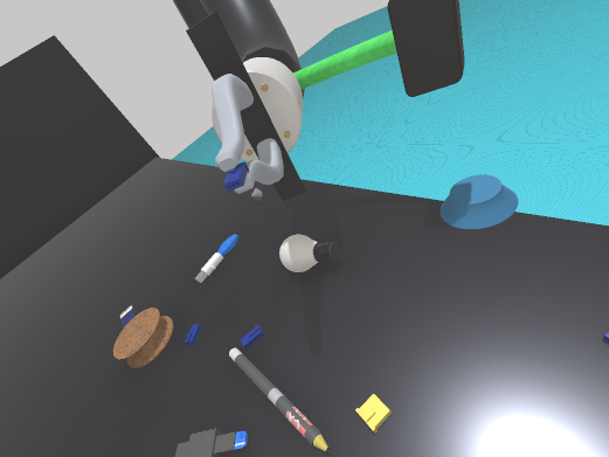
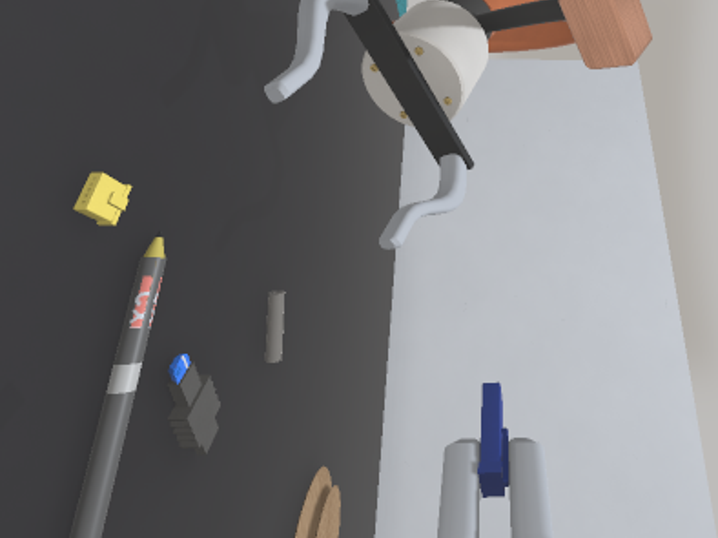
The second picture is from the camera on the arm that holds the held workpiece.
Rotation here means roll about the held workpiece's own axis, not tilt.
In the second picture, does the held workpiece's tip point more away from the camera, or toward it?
away
